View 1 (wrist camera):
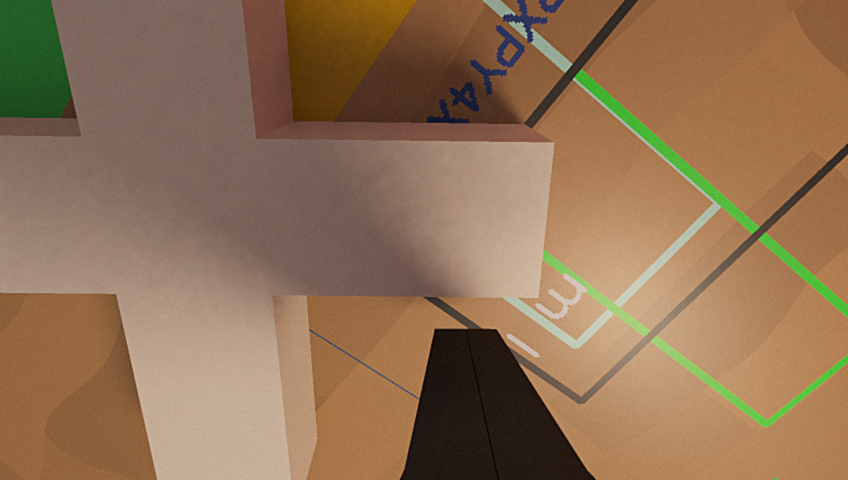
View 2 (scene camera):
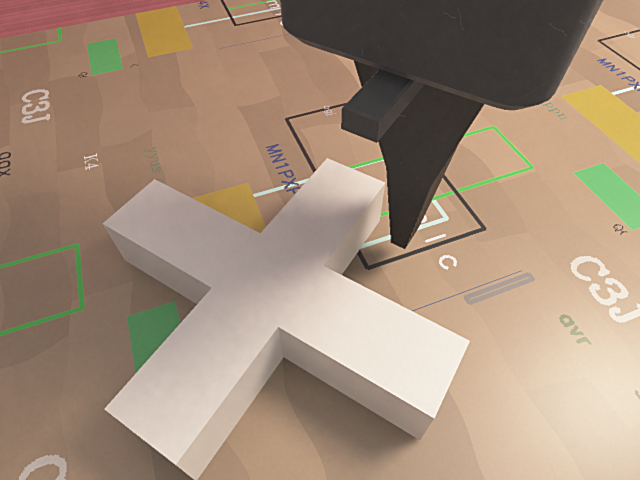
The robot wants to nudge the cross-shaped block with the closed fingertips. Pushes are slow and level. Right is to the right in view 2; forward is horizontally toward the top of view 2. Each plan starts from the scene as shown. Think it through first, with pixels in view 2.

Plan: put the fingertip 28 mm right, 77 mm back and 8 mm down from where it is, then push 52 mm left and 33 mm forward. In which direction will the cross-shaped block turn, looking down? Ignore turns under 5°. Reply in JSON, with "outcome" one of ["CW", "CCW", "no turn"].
Center of mass: [271, 294]
Path: [517, 443] to [348, 347]
The line of the push goes through the center of mass.
That leaves almost no lever to turn it.
Answer: {"outcome": "no turn"}

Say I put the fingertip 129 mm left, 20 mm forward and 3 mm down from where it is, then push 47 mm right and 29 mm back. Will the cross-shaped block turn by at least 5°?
Center of mass: [271, 294]
Path: [105, 206] to [202, 261]
Looking along the push, its line passes 1 mm right of the center of mass.
That leaves almost no lever to turn it.
Answer: No

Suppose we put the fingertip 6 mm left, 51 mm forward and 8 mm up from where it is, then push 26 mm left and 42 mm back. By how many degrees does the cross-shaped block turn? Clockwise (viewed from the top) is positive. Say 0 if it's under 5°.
Center of mass: [271, 294]
Path: [382, 139] to [326, 207]
Looking along the push, its line passes 1 mm right of the center of mass.
That leaves almost no lever to turn it.
Answer: 0

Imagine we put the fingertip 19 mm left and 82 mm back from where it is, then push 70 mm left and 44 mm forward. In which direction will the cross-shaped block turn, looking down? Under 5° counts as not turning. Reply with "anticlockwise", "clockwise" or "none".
Center of mass: [271, 294]
Path: [370, 455] to [164, 322]
Looking along the push, its line passes 29 mm left of the center of mass.
Pushing on the left turns it clockwise.
Answer: clockwise

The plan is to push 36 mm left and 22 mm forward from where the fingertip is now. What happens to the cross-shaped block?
Center of mass: [271, 294]
Path: [404, 236] to [316, 196]
Looking along the push, its line passes 50 mm right of the center of mass.
Pushing on the right turns it counterclockwise.
Answer: It slides, and turns counterclockwise by about 25° (seen from above).

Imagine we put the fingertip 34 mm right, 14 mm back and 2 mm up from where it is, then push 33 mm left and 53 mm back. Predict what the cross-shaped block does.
Center of mass: [271, 294]
Path: [497, 263] to [431, 403]
Looking along the push, its line passes 66 mm left of the center of mass.
Pushing on the left turns it clockwise.
Answer: It slides, and turns clockwise by about 20° (seen from above).

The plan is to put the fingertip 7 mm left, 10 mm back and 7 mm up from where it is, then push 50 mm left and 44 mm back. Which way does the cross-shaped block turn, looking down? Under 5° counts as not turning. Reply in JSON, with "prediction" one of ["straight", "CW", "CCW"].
Center of mass: [271, 294]
Path: [392, 246] to [251, 357]
Looking along the push, its line passes 18 mm left of the center of mass.
Pushing on the left turns it clockwise.
Answer: {"prediction": "CW"}

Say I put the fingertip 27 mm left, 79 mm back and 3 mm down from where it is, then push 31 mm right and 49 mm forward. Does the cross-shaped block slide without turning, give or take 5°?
Center of mass: [271, 294]
Path: [345, 447] to [423, 305]
Looking along the push, its line passes 49 mm right of the center of mass.
Pushing on the right turns it counterclockwise.
Answer: No
